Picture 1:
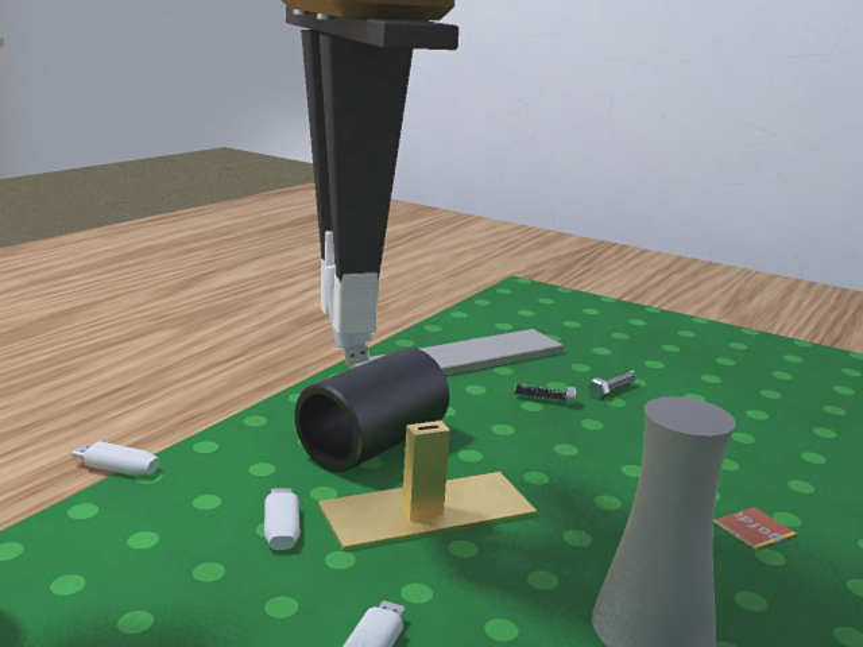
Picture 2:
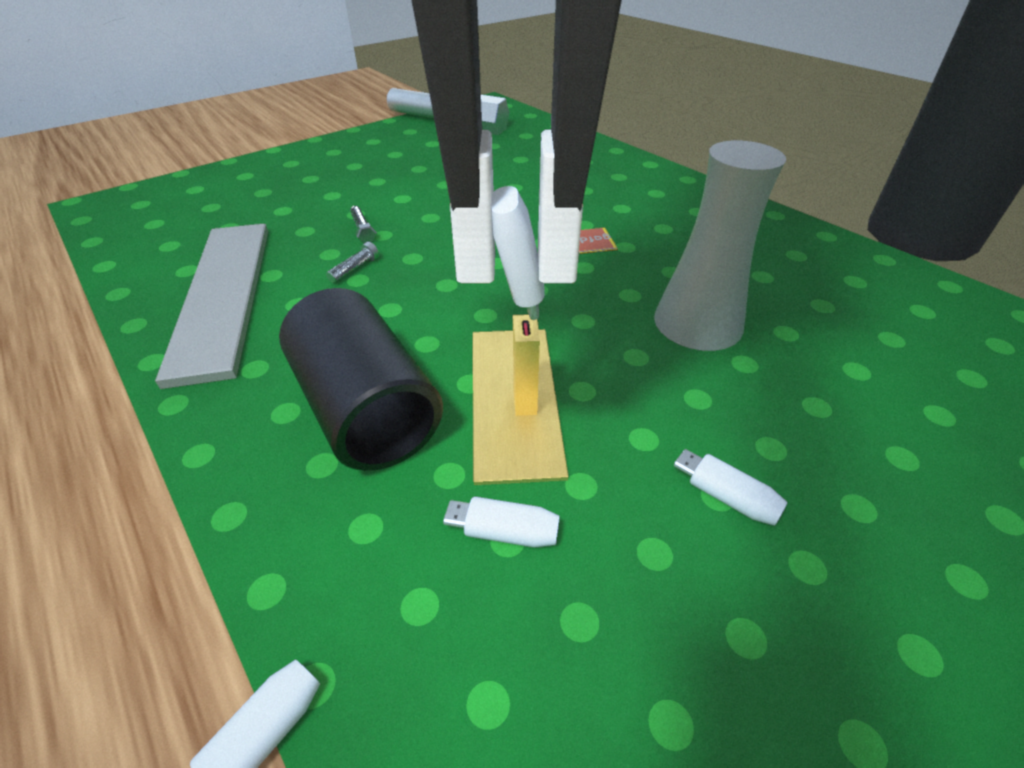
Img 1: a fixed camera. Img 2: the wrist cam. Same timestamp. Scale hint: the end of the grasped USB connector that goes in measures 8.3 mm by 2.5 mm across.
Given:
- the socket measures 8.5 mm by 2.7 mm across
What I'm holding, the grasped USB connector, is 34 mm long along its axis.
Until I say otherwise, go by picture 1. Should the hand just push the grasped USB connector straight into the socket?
No. Tilt the grasped USB connector's rear end 14° to the right and 8° nearer to the camera, pivoting on its leading end. Twist it 4° anticlockwise, as seen from its rear end. Move the grasped USB connector 25.5 mm to the right and 9.9 mm further from the camera. Then slide it straight in.
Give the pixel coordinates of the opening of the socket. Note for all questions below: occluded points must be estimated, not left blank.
[428, 427]
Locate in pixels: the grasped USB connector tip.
[358, 362]
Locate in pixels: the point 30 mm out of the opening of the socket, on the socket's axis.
[433, 350]
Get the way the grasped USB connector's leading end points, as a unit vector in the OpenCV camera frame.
[0.19, 0.96, 0.20]
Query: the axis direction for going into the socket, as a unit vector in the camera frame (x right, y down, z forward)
[-0.06, 0.94, 0.33]
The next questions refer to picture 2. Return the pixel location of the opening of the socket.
[526, 327]
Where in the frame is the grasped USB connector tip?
[534, 308]
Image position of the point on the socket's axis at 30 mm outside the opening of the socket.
[527, 247]
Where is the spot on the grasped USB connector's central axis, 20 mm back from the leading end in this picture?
[518, 250]
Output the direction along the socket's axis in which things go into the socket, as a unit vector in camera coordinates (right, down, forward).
[0.00, 0.73, 0.69]
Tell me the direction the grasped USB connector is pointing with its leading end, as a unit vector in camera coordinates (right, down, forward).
[0.20, 0.56, 0.80]
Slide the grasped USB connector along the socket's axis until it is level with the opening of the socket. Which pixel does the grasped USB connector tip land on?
[531, 386]
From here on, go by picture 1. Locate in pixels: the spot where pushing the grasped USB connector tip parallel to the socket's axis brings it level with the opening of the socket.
[356, 437]
